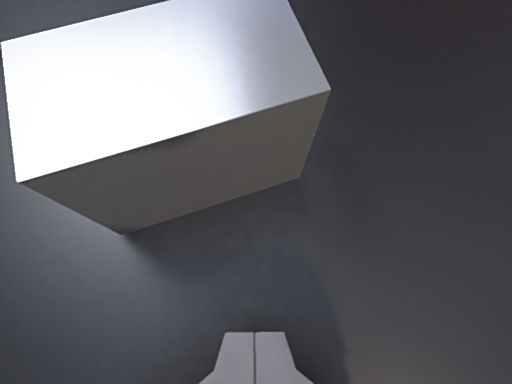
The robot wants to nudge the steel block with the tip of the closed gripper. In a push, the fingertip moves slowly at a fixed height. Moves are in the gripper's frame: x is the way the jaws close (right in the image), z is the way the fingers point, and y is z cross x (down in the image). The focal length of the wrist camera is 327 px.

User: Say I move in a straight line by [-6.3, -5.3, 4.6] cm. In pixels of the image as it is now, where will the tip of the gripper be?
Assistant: [84, 141]

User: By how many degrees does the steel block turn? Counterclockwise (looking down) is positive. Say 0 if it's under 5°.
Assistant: -40
